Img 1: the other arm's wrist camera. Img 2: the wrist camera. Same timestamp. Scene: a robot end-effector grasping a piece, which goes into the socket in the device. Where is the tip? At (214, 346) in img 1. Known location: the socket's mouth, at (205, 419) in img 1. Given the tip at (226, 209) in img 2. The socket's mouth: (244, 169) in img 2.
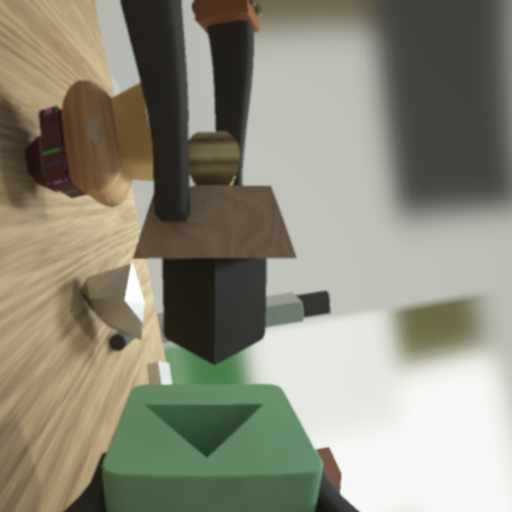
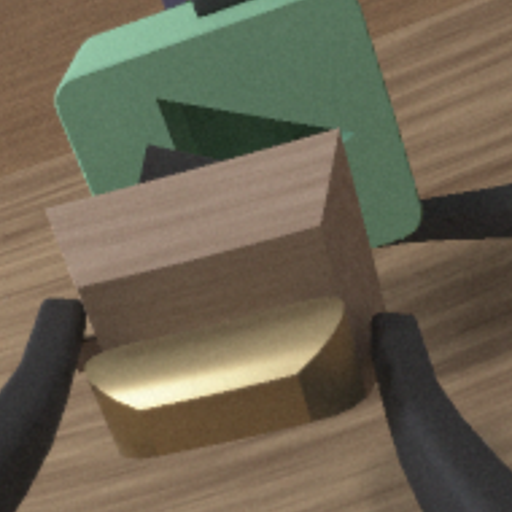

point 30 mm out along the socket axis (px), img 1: (205, 323)
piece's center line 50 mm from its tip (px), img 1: (212, 174)
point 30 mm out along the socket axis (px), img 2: (248, 235)
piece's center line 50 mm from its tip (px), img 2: (226, 369)
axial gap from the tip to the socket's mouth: 22.2 mm
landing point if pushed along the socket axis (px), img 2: (225, 162)
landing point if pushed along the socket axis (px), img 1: (213, 415)
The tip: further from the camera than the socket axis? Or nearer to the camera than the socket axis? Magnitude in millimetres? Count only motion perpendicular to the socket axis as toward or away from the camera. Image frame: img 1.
further, 3.2 mm
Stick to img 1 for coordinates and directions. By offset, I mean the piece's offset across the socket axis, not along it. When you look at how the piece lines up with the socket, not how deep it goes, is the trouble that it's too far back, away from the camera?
Yes
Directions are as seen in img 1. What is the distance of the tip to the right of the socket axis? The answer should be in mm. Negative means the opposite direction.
2.5
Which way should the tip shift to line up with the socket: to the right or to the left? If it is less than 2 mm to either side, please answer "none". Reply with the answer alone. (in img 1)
left
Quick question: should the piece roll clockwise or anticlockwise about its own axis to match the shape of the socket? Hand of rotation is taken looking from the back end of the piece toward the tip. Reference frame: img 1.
anticlockwise
